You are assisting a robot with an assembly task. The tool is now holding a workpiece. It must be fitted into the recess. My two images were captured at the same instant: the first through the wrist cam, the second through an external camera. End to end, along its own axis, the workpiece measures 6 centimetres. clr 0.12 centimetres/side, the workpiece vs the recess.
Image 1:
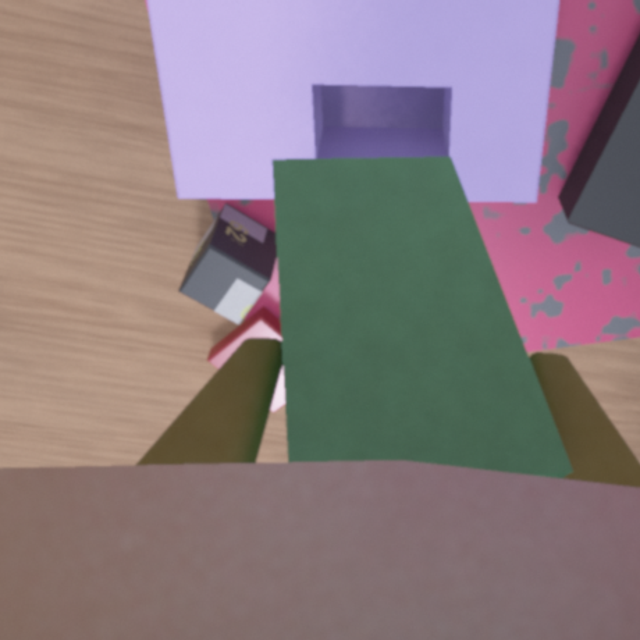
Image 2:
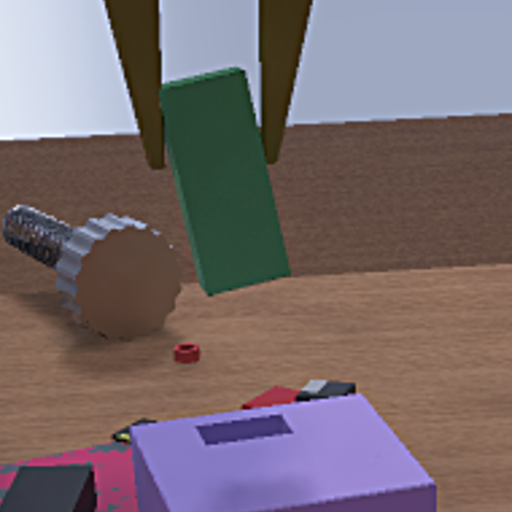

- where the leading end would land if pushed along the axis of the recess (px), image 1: [368, 95]
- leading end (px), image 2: [245, 282]
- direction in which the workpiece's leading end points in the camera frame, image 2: [0.19, 0.89, 0.41]
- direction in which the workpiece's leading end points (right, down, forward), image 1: [-0.18, -0.65, 0.74]
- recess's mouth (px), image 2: [244, 429]
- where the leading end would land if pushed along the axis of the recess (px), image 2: [257, 435]
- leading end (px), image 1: [362, 200]
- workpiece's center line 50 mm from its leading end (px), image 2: [205, 112]
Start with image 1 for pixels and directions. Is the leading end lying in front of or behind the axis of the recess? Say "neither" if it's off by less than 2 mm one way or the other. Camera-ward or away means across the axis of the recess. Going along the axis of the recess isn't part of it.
in front
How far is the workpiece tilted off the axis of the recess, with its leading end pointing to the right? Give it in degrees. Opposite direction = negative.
-8
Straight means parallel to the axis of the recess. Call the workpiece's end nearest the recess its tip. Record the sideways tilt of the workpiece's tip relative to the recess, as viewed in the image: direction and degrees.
Left, 8°
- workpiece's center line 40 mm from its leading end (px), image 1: [400, 388]
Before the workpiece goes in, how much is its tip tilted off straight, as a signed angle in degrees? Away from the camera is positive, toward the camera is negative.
-7°
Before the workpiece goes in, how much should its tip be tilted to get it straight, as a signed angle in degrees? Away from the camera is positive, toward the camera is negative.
+7°
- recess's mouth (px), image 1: [382, 126]
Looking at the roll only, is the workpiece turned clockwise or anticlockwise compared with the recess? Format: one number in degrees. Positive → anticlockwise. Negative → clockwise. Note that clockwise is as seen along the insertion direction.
-2
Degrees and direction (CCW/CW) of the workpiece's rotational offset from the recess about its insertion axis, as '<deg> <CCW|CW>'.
2 CW
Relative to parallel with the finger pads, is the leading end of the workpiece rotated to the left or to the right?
left
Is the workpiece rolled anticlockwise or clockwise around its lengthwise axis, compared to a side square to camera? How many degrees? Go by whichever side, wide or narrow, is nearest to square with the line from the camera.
clockwise, 11°
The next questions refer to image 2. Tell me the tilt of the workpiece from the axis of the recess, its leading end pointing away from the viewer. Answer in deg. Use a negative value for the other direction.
-5
